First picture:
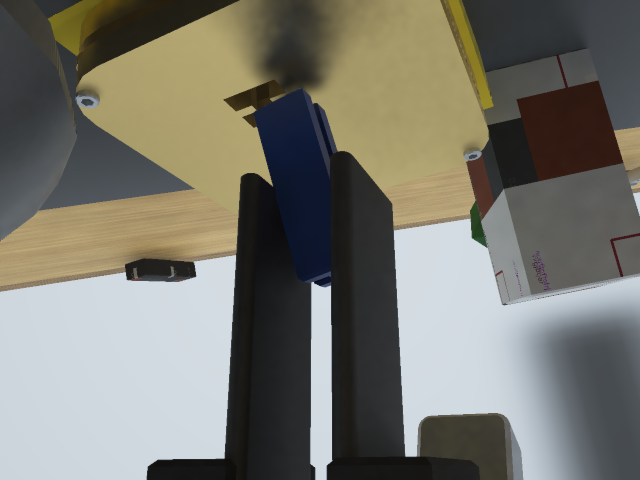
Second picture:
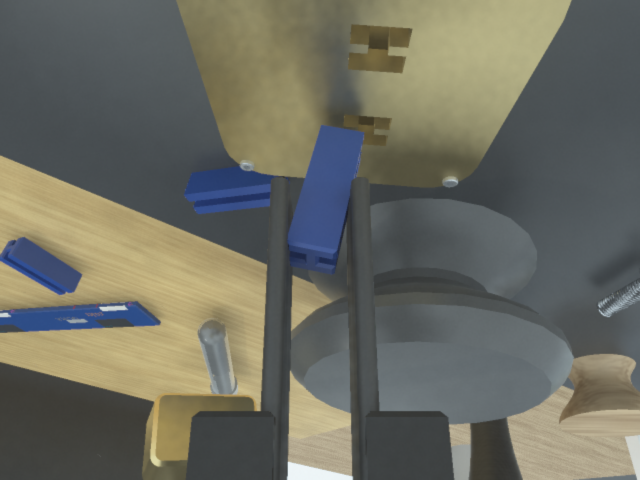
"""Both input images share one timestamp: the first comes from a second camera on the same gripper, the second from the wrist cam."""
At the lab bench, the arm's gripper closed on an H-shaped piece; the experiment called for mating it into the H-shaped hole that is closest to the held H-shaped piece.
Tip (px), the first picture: [289, 108]
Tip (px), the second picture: [341, 141]
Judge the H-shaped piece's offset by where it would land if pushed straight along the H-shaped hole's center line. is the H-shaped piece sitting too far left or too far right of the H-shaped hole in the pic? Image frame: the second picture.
too far left
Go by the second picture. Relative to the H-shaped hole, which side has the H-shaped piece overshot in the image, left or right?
Left
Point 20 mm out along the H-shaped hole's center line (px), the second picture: [361, 198]
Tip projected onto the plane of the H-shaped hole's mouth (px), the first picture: [287, 93]
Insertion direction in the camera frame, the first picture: [-0.09, -0.92, 0.39]
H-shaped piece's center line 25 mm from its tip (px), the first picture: [322, 222]
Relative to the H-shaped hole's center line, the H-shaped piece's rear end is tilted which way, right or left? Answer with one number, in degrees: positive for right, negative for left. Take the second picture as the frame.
-7
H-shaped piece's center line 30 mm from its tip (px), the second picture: [316, 238]
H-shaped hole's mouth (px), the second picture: [365, 131]
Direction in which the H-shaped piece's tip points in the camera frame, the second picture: [0.21, -0.83, 0.51]
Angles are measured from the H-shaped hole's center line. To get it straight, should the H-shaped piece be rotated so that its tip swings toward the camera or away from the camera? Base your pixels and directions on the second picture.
Toward the camera
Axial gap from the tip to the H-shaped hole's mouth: 4 mm
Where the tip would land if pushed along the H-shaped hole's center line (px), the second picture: [342, 130]
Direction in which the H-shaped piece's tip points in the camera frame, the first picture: [-0.26, -0.91, 0.31]
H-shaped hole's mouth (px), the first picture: [263, 105]
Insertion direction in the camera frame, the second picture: [0.09, -0.91, 0.39]
